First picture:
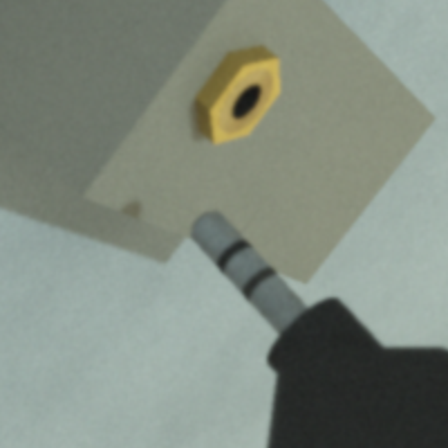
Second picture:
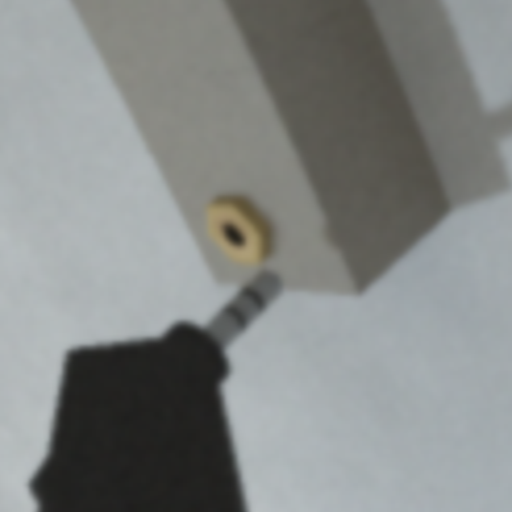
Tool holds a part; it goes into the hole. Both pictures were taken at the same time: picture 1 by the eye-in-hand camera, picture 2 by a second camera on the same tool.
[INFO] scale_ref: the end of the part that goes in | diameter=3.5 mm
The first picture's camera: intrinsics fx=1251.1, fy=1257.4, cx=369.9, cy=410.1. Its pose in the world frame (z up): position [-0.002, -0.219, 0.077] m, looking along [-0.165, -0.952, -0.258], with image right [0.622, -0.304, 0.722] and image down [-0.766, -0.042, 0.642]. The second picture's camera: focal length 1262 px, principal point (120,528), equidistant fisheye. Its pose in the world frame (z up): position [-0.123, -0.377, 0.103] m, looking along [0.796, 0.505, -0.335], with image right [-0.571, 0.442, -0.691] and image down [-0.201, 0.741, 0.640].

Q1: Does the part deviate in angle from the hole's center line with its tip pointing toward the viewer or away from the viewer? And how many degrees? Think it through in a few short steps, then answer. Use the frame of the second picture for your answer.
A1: If it were straight, the part would be seen about 58° from end-on
It's seen about 53° from end-on
Its back end leans 58 - 53 = 5° toward the viewer, so its tip points away from the viewer
=> Away, 5°
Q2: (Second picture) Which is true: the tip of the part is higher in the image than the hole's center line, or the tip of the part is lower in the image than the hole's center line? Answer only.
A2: Lower
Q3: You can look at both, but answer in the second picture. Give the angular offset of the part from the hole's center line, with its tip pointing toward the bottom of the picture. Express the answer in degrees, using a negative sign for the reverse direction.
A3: -3
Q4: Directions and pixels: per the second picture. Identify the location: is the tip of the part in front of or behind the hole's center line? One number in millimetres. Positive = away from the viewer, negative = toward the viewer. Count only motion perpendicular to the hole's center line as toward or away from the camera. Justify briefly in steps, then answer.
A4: The second picture: tip at (273,279), hole at (233,234)
The first picture: tip at (202,221), hole at (246,101)
Let g be the gap along the axis, d the offset away from the second picture's camera, and s the offset downward in the second picture
s ≈ 7.0 mm
In the second picture it looks -0.3 mm out along the axis: 0.85 g + 0.53 d - 0.01 s = -0.3
In the first picture it looks 10.6 mm across the axis (down is positive): -0.88 d + 0.48 s = 10.6
Solving: g = 4.9 mm, d = -8.2 mm
=> -8.2
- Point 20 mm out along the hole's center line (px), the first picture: (407,236)
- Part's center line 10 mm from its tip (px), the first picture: (274,300)
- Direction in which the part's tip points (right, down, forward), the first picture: [-0.66, -0.71, 0.24]
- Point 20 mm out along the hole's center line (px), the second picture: (118,330)
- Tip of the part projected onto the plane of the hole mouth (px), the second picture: (301,255)
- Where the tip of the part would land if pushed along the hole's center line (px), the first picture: (164,188)
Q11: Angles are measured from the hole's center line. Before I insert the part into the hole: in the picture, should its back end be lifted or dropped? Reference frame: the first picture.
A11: Lifted
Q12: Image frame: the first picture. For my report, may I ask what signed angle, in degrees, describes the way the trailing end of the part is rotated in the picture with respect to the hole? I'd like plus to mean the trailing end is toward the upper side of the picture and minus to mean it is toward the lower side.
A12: -6°
